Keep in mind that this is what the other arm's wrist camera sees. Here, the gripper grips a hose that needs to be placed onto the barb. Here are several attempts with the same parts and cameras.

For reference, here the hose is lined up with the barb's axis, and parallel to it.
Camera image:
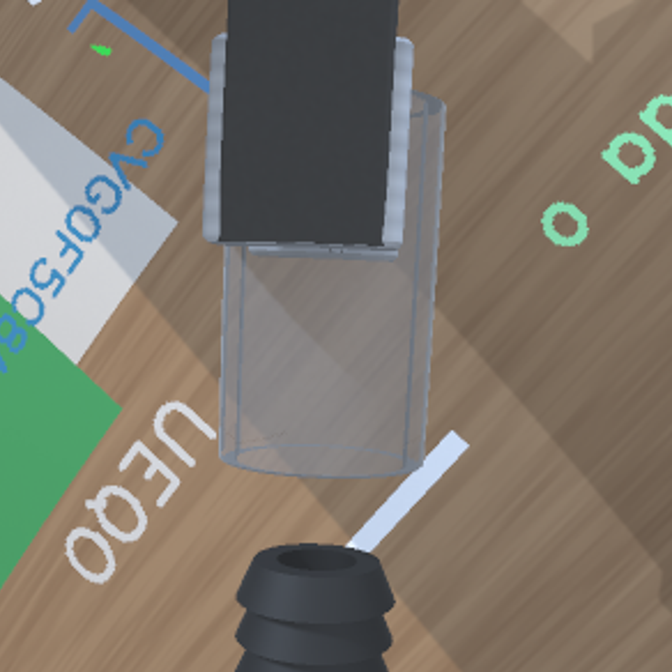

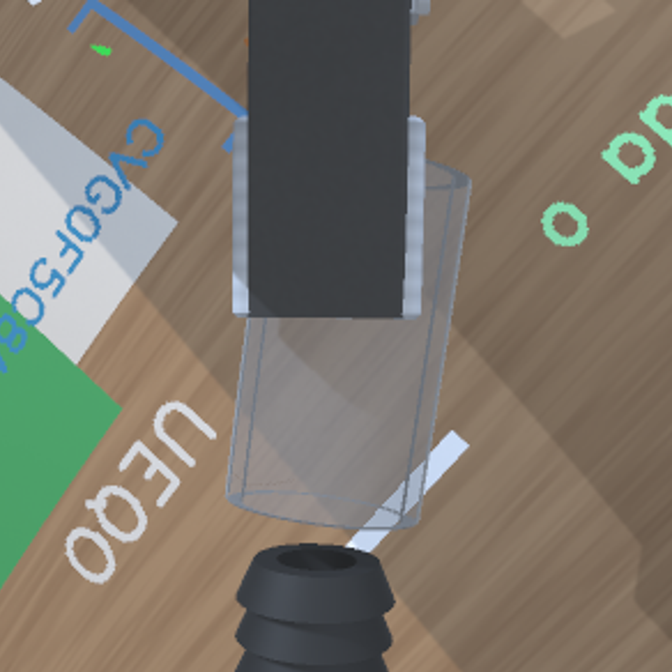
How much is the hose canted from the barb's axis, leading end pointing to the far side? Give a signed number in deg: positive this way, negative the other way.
-3
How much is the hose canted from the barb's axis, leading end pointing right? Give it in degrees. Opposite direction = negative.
-5
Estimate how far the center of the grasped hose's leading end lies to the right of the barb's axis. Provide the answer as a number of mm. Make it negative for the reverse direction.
0.3
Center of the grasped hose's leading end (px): [322, 508]

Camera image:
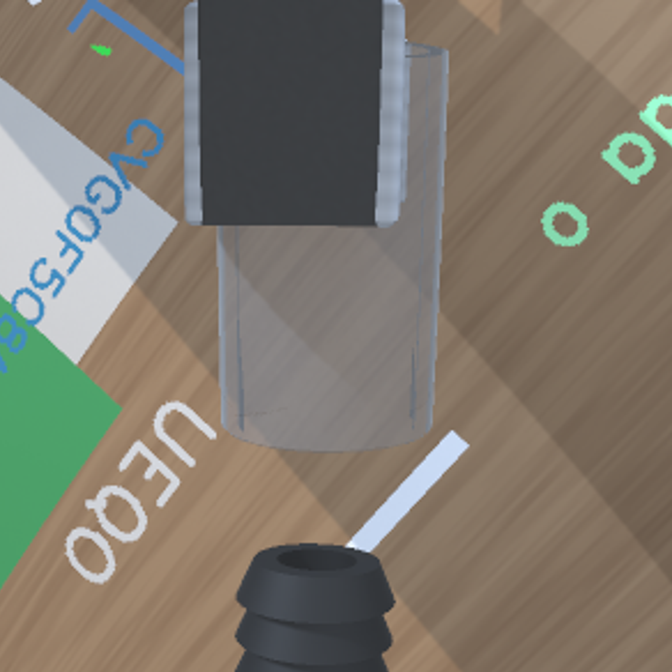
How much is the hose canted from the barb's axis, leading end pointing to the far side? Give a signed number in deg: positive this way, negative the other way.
9
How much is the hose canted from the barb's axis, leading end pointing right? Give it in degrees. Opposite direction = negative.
2
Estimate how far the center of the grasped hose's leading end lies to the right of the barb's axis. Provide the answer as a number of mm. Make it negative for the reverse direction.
0.4
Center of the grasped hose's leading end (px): [326, 422]

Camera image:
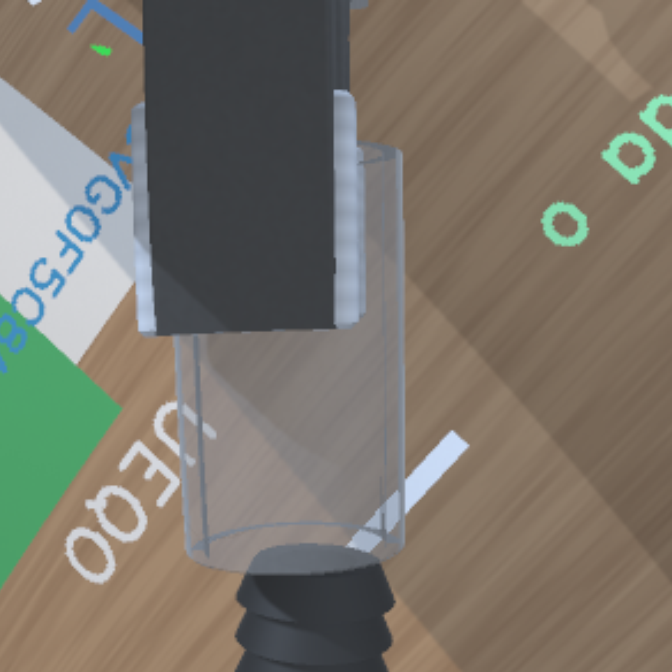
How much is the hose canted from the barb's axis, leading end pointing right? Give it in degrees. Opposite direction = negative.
4
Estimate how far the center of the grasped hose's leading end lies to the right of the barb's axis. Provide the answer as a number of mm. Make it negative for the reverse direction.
-2.3
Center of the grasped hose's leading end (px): [295, 545]

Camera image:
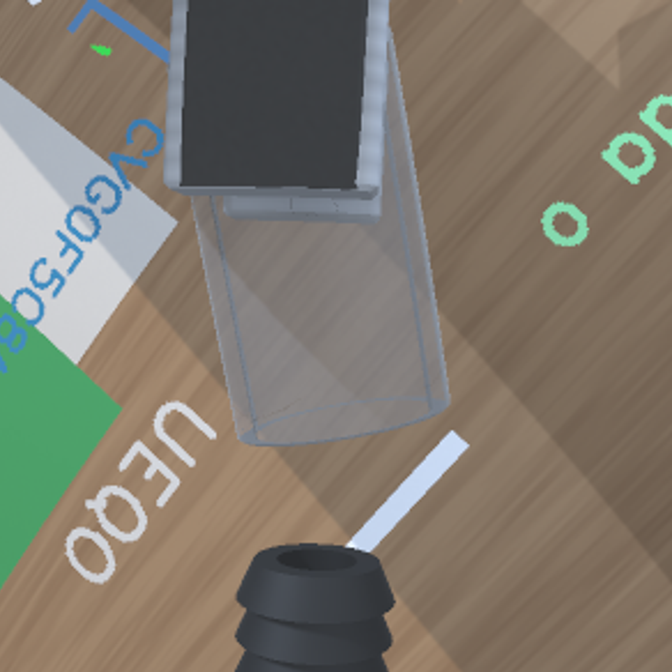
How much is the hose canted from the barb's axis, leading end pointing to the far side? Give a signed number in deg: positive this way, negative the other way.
3
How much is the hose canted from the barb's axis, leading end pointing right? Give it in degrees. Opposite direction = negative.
12
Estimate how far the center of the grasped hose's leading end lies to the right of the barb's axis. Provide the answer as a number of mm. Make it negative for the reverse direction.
2.1
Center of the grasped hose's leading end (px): [343, 419]

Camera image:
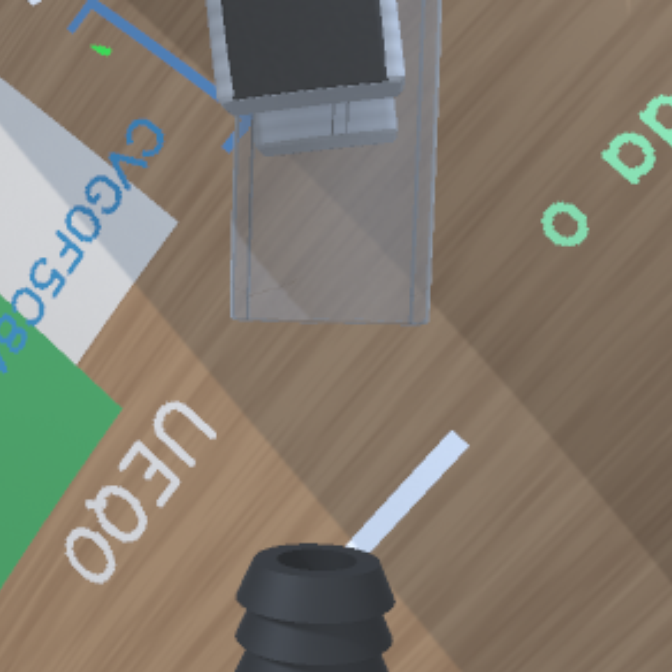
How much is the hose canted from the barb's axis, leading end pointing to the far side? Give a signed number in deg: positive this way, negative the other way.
0
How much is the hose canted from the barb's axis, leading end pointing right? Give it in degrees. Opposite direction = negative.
1
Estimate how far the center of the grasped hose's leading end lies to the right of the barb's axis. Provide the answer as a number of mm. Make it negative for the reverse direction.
0.2
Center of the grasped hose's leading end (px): [329, 320]
